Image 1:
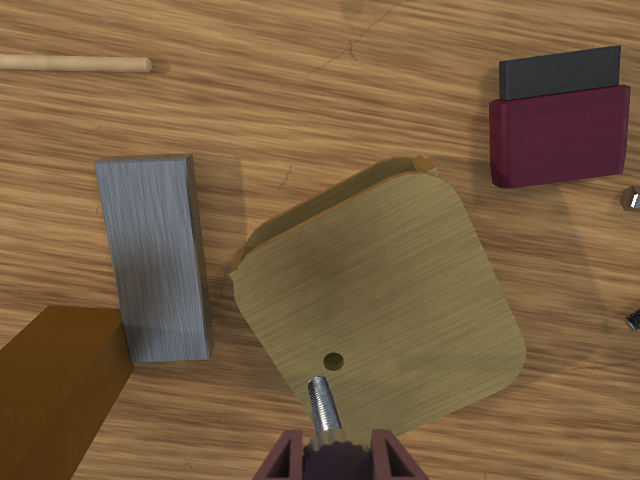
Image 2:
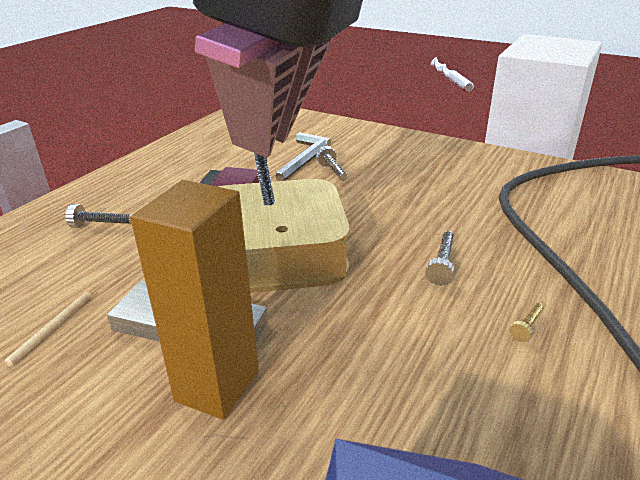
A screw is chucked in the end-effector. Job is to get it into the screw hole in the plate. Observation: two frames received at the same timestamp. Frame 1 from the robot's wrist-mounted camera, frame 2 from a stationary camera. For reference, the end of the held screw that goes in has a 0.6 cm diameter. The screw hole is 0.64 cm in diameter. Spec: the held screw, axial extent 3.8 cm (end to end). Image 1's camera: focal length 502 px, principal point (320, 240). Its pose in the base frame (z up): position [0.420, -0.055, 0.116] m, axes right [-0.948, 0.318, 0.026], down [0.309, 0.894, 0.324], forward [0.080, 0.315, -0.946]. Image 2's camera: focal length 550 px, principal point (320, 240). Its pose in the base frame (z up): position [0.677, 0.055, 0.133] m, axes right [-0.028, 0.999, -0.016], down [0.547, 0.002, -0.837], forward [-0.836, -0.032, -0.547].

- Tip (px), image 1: (318, 385)
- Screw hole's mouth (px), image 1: (333, 361)
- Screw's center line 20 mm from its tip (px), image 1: (327, 424)
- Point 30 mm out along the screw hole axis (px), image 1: (340, 429)
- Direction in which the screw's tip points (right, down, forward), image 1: [-0.11, -0.17, 0.98]
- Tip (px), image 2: (269, 203)
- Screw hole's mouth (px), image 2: (281, 229)
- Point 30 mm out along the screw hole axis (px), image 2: (278, 176)
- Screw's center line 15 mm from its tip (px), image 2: (263, 174)
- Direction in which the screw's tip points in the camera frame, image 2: [0.14, 0.89, 0.43]
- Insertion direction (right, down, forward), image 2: [0.02, 0.84, 0.55]
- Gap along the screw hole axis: 16.8 mm
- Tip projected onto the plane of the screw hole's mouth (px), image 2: (271, 232)
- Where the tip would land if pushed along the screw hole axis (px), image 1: (317, 351)
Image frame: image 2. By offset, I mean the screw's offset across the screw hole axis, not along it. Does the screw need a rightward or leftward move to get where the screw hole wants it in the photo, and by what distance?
Rightward, 5.4 mm
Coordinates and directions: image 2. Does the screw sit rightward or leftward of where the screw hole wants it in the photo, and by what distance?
Leftward, 5.4 mm
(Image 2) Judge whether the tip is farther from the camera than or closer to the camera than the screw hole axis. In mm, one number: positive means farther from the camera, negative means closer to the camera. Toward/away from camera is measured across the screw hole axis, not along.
-2.9
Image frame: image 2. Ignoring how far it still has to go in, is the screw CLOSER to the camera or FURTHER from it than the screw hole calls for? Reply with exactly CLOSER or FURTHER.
CLOSER
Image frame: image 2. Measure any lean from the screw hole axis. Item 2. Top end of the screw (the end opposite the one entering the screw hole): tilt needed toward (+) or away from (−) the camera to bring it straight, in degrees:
8°
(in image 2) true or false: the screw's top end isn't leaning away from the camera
false
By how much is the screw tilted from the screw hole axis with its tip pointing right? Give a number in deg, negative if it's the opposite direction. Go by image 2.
6
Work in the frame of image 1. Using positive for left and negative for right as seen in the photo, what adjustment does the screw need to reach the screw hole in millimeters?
-4.8 mm
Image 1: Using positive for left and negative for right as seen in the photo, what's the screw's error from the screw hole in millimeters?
+4.8 mm
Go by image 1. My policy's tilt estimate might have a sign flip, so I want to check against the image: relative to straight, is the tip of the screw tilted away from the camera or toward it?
The tip is tilted away from the camera.
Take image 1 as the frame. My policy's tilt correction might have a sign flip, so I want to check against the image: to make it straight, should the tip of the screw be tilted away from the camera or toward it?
The tip should be tilted toward the camera.
